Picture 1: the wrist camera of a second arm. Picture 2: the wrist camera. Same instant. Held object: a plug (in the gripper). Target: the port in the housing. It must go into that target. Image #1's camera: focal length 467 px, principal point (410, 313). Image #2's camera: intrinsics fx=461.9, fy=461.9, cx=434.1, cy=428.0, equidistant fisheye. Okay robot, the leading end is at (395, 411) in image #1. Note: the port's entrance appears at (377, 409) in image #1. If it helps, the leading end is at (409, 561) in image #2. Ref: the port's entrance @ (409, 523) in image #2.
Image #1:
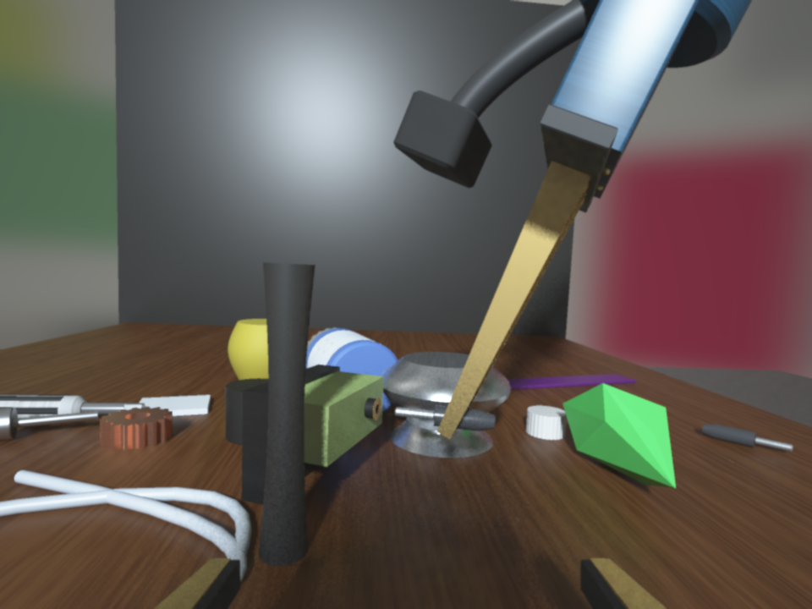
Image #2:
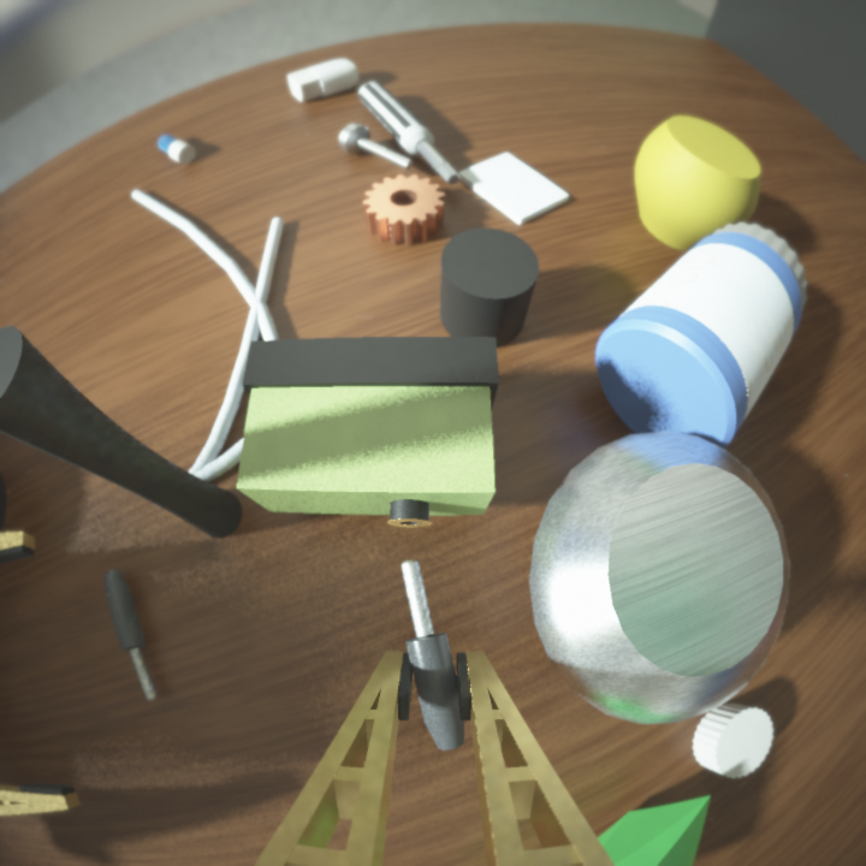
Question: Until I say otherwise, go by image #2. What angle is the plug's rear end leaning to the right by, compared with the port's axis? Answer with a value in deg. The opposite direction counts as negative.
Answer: 12
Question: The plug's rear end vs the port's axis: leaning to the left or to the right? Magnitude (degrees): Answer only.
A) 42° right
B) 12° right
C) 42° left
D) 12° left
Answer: B
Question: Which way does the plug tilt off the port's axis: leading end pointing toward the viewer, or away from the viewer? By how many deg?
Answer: 1° toward
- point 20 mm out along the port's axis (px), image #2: (408, 608)
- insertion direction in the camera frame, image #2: [0.00, -0.92, 0.38]
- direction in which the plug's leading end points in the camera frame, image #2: [-0.21, -0.92, 0.34]
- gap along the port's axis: 8.9 mm
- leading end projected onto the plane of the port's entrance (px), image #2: (409, 523)
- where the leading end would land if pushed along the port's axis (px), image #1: (377, 408)
